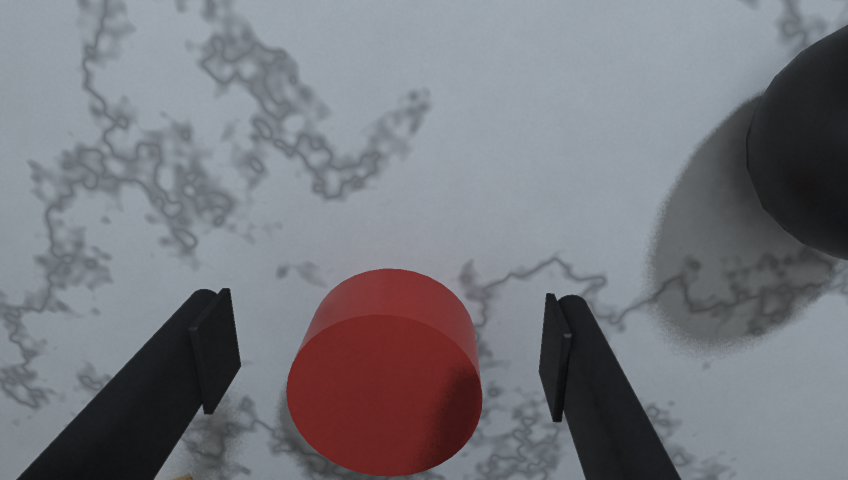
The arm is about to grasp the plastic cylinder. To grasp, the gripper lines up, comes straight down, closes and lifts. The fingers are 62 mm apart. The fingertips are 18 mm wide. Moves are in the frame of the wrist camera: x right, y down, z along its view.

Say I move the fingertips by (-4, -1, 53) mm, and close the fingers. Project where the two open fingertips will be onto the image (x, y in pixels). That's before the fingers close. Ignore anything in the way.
(286, 296) and (491, 299)

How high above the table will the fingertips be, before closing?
19 mm

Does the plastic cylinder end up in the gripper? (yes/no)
no

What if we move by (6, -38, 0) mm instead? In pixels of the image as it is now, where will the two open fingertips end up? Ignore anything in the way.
(265, 141) and (570, 143)

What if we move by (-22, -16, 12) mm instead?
(159, 248) and (433, 252)
